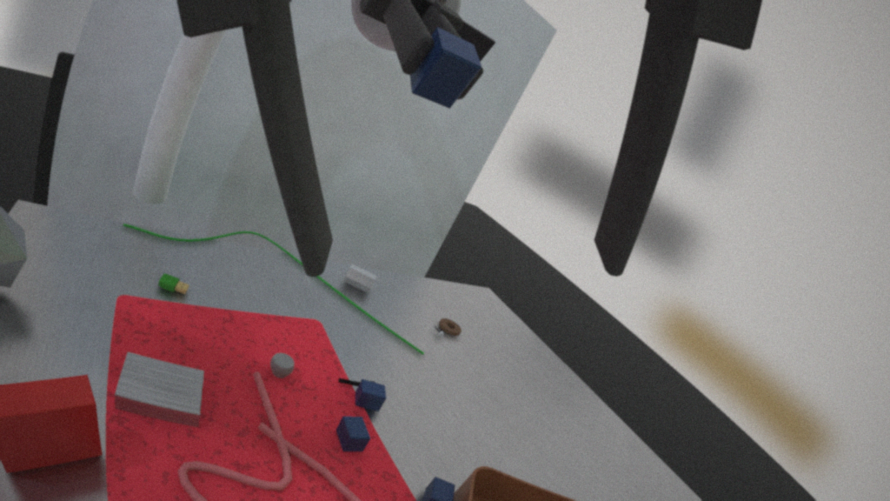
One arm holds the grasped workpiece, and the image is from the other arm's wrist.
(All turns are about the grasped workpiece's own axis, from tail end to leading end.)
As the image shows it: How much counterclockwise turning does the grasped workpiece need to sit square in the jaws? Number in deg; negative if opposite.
-5

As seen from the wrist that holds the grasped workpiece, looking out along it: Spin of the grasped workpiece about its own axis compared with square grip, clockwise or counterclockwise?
Clockwise

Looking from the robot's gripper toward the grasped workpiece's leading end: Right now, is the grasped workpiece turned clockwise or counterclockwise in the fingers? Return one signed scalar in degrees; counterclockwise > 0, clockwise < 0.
-5
